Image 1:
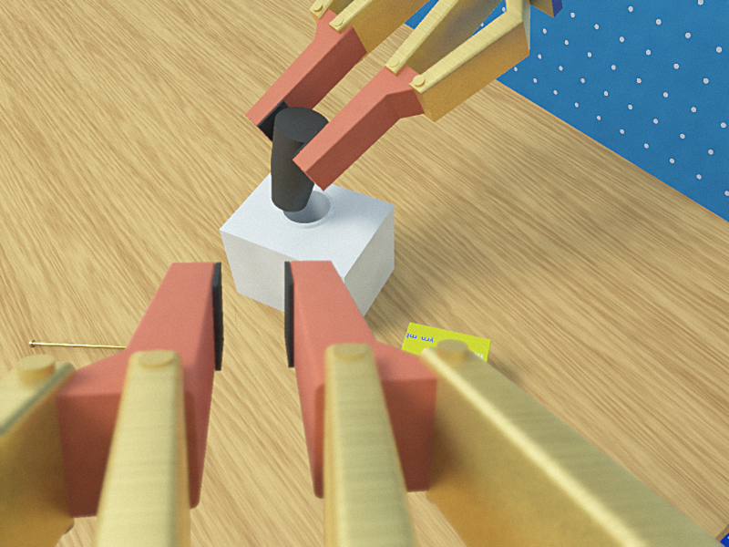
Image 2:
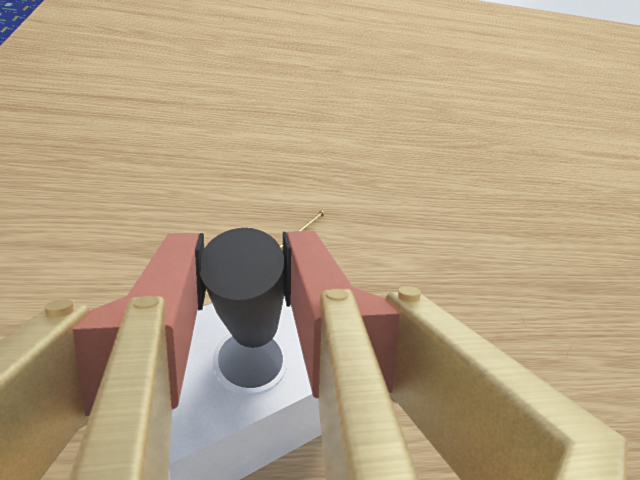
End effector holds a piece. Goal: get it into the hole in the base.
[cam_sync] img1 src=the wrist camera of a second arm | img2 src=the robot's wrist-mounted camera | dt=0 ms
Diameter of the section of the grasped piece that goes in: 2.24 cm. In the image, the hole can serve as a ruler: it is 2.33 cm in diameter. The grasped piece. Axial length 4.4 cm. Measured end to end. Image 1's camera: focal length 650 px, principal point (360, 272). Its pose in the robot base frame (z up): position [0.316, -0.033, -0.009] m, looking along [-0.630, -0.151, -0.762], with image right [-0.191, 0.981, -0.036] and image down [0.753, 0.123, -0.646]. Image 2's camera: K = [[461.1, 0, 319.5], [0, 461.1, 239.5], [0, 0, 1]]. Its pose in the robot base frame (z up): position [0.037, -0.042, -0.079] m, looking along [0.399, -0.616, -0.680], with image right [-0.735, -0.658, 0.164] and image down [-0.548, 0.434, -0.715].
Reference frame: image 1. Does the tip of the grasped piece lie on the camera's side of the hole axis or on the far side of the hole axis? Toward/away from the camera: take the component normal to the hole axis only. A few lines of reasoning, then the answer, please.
Image 1: tip at (289, 199), hole at (306, 206)
Image 2: tip at (254, 325), hole at (250, 358)
Let g be the gap along the axis, d the offset away from image 1's camera, and s the offset to the right in image 1
s ≈ -7.4 mm
In image 1 it looks 4.4 mm out along the axis: 0.73 g + 0.69 d + 0.01 s = 4.4
In image 2 it looks -0.1 mm across the axis (right is positive): 0.93 d - 0.37 s = -0.1
Solving: g = 9.0 mm, d = -3.1 mm
So: Camera's side
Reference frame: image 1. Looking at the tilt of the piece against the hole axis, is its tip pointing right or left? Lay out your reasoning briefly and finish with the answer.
Tip at (289, 199)
30 mm back along its center line: (298, 149)
If it were straight, that would be at (281, 148)
The difference has a component of 16.9 px right
At about 2.31 px/mm, that's 16.9 / 2.31 = 7.3 mm
Its back end leans asin(7.3 / 30) = 14° that way, so its tip points left
So: Left
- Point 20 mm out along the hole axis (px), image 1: (302, 174)
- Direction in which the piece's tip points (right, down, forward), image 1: [-0.21, 0.63, 0.74]
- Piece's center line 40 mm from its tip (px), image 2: (243, 268)
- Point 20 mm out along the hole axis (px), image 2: (254, 325)
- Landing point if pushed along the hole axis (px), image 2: (252, 339)
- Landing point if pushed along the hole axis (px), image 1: (291, 212)
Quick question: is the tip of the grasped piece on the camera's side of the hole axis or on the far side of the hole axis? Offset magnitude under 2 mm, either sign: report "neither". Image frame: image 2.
Far side
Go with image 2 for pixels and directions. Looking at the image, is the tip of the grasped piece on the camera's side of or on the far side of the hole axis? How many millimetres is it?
Far side, 8.0 mm
